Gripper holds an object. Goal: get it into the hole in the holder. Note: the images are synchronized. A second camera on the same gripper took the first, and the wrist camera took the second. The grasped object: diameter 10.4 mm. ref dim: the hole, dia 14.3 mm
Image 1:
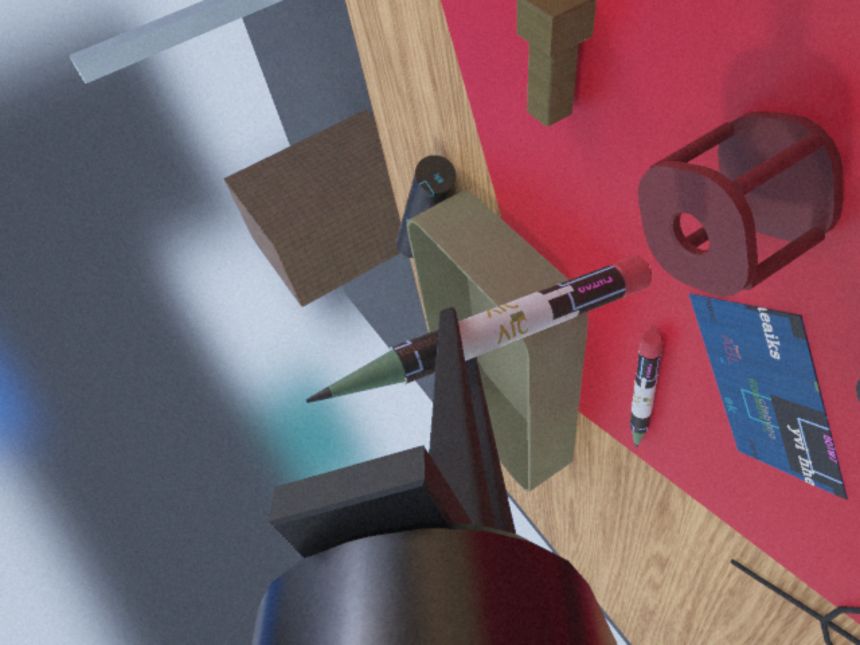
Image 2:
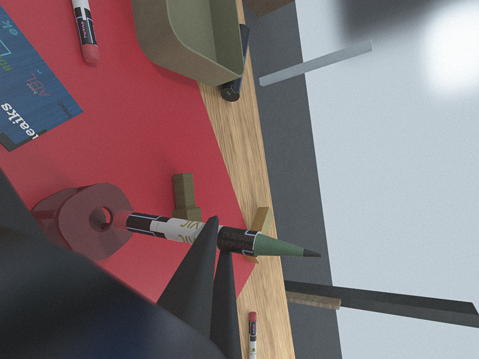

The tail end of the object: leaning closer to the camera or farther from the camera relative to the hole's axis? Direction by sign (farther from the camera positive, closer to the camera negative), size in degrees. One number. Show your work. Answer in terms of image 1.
If it were straight, the object would be seen about 58° from end-on
It's seen about 53° from end-on
Its tail end leans 58 - 53 = 5° closer to the camera, so its leading end points farther from the camera
So: -5
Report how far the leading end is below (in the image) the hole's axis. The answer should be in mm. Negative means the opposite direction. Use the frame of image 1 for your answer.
1.7
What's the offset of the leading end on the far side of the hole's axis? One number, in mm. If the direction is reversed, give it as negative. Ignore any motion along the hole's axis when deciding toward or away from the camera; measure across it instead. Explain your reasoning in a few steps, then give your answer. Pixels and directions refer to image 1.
Image 1: leading end at (641, 271), hole at (688, 235)
Image 2: leading end at (120, 219), hole at (102, 218)
Let g be the gap along the axis, d the offset away from image 1's camera, and s the offset downward in image 1
s ≈ 1.7 mm
In image 1 it looks 16.2 mm out along the axis: 0.81 g + 0.59 d = 16.2
In image 2 it looks 0.7 mm across the axis (down is positive): -0.95 d - 0.32 s = 0.7
Solving: g = 21.0 mm, d = -1.3 mm
So: -1.3
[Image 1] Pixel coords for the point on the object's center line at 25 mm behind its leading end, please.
(572, 298)
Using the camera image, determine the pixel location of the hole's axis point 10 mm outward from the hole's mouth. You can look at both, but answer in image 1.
(664, 250)
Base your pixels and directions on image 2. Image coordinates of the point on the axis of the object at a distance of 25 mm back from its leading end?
(155, 225)
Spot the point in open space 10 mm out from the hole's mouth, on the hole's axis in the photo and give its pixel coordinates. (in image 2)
(112, 218)
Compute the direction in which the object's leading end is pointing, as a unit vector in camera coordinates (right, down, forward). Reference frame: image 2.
[-0.91, -0.06, 0.41]
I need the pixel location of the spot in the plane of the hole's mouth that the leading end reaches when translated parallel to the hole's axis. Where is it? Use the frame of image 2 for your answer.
(98, 220)
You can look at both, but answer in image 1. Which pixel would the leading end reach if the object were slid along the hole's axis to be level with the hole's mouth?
(694, 238)
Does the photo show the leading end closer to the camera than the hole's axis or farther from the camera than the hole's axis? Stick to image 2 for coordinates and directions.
closer
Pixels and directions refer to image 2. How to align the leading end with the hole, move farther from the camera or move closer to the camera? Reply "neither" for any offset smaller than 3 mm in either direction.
neither
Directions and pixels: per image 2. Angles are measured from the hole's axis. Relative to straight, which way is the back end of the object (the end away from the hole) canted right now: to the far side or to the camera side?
Far side
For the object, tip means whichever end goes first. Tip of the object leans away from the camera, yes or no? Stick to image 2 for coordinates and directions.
No
